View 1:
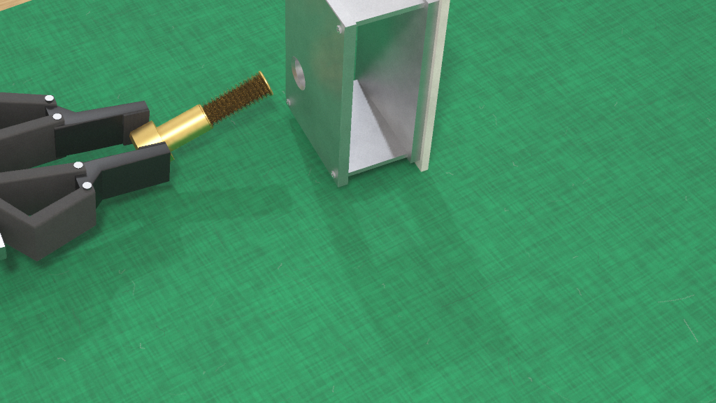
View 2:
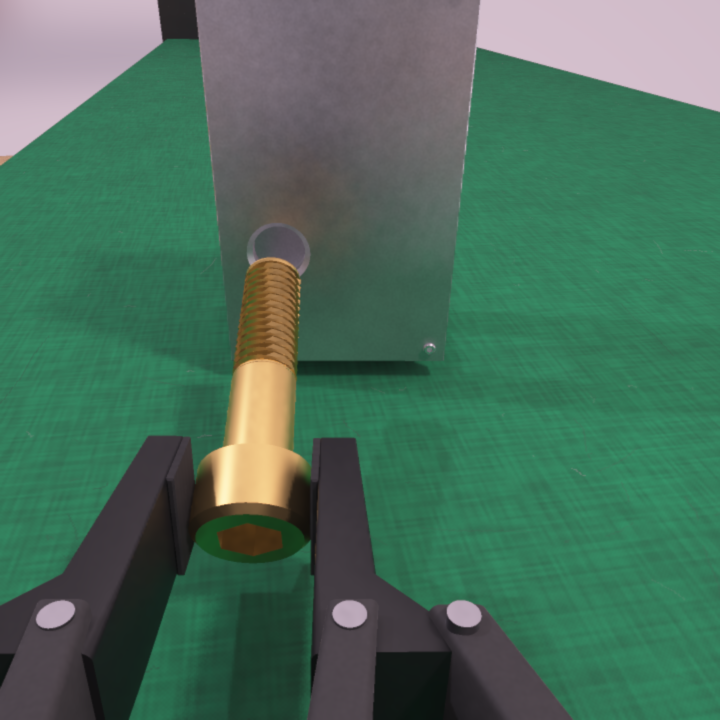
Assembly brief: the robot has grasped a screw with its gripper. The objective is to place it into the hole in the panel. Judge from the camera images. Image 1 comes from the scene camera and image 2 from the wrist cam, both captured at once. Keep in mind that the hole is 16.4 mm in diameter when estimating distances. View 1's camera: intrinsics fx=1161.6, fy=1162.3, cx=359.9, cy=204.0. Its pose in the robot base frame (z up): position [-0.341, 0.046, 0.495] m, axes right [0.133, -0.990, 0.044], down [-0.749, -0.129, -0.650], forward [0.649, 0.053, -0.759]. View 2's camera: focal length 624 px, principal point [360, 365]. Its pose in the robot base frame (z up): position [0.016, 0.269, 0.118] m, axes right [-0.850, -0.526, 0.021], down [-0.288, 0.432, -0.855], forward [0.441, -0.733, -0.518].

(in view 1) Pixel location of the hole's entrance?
[298, 73]
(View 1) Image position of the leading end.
[266, 82]
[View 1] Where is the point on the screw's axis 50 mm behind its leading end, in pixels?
[187, 126]
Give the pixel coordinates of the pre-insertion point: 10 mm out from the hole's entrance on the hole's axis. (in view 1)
[281, 78]
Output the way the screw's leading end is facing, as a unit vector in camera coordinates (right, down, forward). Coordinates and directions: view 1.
[0.87, -0.49, 0.08]
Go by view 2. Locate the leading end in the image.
[273, 277]
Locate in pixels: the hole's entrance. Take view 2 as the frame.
[278, 253]
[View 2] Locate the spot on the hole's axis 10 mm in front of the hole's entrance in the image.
[275, 265]
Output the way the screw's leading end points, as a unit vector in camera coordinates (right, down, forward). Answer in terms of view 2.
[-0.04, -0.75, 0.66]
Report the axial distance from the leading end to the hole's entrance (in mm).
19.0 mm
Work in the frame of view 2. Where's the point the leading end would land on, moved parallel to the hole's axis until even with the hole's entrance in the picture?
[278, 253]
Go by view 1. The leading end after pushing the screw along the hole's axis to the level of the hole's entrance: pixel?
[298, 73]
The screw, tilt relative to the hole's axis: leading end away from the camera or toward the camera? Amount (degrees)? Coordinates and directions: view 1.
toward, 12°
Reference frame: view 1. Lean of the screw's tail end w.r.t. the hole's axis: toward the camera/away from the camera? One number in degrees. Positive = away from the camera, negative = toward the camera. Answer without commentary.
12
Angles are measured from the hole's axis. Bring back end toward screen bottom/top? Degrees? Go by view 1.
Toward screen top, 12°
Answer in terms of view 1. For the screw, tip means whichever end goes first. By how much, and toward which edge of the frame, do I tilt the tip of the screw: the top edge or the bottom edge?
12° toward the bottom edge
